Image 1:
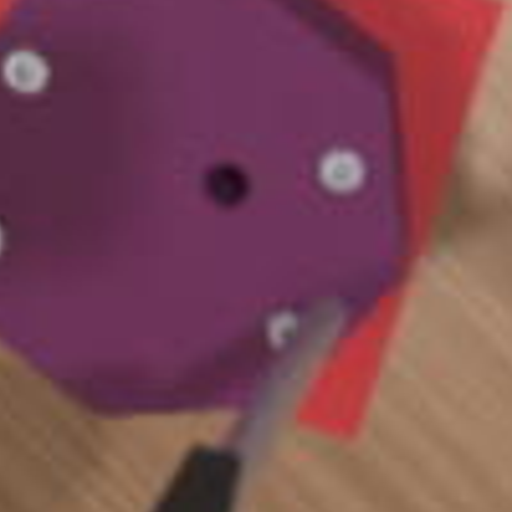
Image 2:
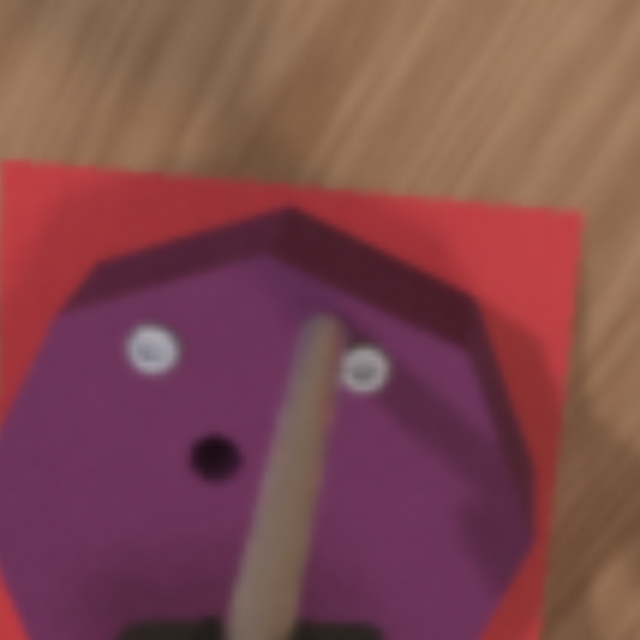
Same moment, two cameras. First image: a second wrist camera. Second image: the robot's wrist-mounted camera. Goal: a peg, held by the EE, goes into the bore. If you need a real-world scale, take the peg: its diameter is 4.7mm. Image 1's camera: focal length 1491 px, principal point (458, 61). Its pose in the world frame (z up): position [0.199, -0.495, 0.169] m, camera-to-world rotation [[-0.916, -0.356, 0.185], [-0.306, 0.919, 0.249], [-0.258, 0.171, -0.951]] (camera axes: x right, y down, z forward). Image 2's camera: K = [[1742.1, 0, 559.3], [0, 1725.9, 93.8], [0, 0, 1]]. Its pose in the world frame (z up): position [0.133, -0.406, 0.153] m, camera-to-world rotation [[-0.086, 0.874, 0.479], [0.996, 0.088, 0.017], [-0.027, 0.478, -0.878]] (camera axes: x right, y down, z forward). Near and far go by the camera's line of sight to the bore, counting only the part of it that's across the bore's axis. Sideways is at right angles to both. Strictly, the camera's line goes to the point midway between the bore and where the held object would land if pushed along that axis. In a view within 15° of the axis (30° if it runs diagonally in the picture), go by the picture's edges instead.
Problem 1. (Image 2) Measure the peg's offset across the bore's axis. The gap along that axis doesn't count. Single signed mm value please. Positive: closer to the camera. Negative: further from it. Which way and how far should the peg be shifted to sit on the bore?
-17.0
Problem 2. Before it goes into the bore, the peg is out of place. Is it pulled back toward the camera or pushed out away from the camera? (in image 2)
Pulled back
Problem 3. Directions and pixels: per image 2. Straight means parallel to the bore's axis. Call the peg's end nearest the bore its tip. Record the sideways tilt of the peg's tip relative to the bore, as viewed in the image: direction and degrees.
Left, 4°
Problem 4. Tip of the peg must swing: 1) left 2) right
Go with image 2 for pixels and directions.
2
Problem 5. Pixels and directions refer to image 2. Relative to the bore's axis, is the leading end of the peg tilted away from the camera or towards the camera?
Towards
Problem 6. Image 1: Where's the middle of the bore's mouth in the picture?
(225, 186)
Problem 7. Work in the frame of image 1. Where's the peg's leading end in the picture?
(326, 311)
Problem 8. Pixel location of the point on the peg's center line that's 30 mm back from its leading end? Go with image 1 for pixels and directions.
(250, 443)
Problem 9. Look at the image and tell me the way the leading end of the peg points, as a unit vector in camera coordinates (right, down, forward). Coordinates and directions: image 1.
[0.15, -0.25, 0.96]
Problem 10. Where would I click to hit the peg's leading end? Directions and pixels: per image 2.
(324, 335)
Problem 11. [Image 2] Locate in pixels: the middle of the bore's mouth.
(215, 460)
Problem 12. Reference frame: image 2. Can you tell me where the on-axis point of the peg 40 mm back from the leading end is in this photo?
(265, 602)
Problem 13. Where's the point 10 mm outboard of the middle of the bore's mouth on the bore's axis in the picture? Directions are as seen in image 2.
(194, 509)
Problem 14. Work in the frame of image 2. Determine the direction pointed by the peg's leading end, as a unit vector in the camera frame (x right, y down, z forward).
[-0.02, -0.37, 0.93]
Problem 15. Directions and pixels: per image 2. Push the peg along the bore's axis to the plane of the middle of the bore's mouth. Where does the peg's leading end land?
(326, 329)
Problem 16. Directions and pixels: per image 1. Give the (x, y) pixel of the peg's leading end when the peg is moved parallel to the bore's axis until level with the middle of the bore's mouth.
(328, 305)
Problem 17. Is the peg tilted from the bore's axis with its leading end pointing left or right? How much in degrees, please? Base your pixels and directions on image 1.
Right, 7 degrees
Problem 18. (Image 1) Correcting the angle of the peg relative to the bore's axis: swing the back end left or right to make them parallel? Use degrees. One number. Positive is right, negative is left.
7
